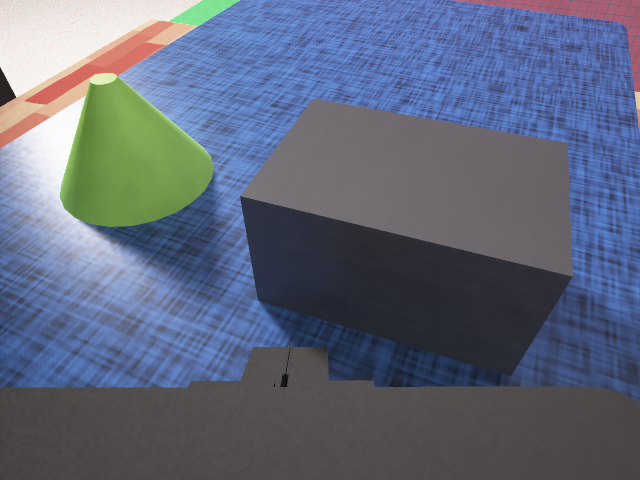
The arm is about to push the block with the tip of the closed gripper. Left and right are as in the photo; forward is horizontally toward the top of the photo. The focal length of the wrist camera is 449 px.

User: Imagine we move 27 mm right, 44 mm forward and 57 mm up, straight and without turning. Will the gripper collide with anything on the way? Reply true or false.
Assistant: true
